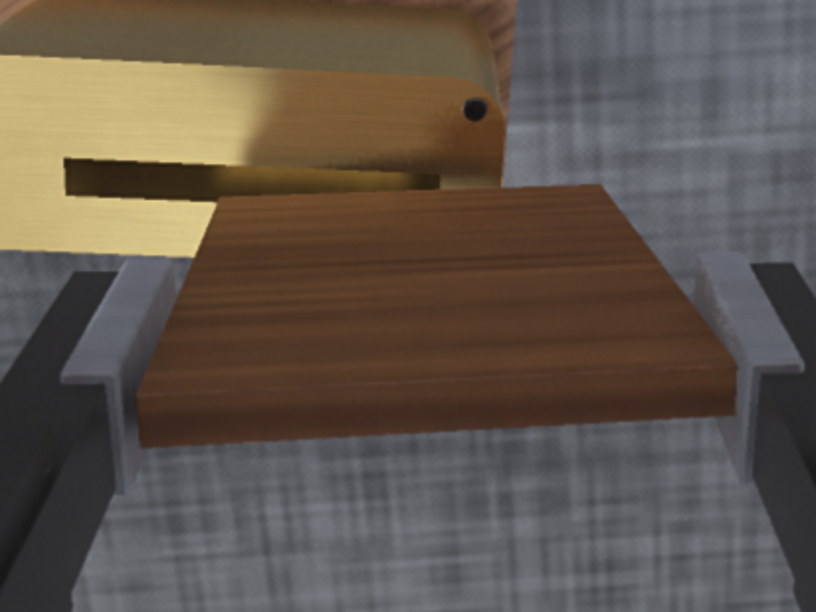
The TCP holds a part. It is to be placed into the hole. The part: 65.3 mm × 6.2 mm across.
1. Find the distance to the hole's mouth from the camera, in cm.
21.1 cm
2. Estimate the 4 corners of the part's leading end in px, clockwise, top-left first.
[219, 196], [600, 183], [600, 217], [221, 231]
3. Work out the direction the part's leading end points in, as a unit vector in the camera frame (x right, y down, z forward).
[-0.10, -0.17, 0.98]
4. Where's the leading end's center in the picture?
[413, 207]
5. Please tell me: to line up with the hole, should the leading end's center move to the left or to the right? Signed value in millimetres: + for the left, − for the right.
28.0
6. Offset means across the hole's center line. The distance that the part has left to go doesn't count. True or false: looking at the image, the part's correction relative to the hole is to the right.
False
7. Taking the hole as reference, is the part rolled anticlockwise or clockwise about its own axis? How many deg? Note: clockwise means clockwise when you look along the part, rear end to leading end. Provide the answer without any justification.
anticlockwise, 3°
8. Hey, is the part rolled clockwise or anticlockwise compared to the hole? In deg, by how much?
anticlockwise, 3°
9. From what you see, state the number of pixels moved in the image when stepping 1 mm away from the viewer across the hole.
5.2
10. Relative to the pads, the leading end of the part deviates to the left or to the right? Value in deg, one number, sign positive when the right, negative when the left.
-4
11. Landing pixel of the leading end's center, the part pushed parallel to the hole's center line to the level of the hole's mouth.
[414, 188]
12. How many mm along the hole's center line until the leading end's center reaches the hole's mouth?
8.2 mm
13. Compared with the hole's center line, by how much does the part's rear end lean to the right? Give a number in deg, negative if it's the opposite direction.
2
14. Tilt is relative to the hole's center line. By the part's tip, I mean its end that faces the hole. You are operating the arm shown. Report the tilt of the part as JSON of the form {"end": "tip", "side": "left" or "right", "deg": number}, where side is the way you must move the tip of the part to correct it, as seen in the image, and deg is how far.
{"end": "tip", "side": "right", "deg": 2}
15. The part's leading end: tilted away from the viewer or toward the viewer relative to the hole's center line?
away
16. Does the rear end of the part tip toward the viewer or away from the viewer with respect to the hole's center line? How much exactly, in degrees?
toward, 8°
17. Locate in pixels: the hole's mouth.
[253, 185]
